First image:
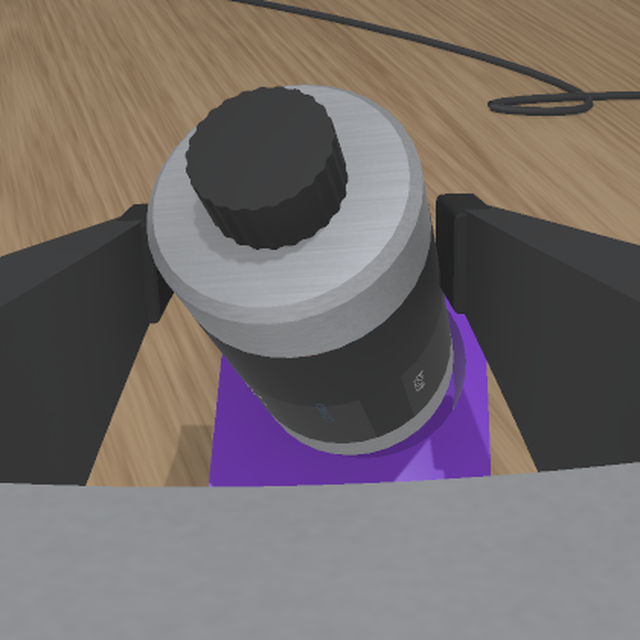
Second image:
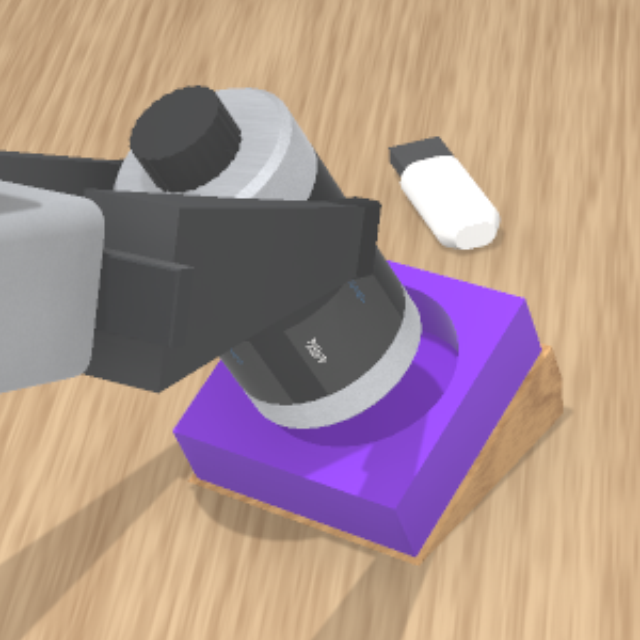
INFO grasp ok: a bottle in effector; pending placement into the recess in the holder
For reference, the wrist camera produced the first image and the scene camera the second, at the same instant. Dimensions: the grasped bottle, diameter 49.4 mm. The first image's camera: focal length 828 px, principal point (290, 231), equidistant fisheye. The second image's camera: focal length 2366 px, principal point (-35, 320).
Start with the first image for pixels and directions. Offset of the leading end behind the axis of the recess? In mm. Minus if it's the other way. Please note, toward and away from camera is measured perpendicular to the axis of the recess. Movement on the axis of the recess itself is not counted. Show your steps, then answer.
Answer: The first image: leading end at (356, 363), recess at (362, 357)
The second image: leading end at (337, 358), recess at (356, 362)
Let g be the gap along the axis, d the offset away from the first image's camera, and s the offset to the right in the first image
s ≈ -1.5 mm
In the first image it looks -1.5 mm out along the axis: 0.4 g + 0.92 d + 0.01 s = -1.5
In the second image it looks 2.8 mm out along the axis: 0.64 g + 0.47 d - 0.61 s = 2.8
Solving: g = 6.1 mm, d = -4.3 mm
Answer: -4.3
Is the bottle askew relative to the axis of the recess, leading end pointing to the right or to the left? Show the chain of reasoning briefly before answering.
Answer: Leading end at (356, 363)
50 mm back along its center line: (314, 269)
If it were straight, that would be at (365, 265)
The difference has a component of 51.2 px to the left
At about 5.02 px/mm, that's 51.2 / 5.02 = 10.2 mm
Its back end leans asin(10.2 / 50) = 12° that way, so its leading end points to the right
Answer: right
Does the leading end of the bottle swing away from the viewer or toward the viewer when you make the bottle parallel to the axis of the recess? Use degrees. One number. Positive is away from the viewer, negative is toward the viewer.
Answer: -2
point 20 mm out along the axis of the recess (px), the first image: (366, 324)
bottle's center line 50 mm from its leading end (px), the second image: (251, 234)
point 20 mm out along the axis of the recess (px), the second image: (337, 316)
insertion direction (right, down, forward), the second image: [0.37, 0.61, 0.71]
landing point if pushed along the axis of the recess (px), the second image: (343, 372)
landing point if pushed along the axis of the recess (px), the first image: (355, 371)
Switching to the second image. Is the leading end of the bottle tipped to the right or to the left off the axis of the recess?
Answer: right
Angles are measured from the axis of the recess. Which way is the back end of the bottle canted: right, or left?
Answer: It's canted left.
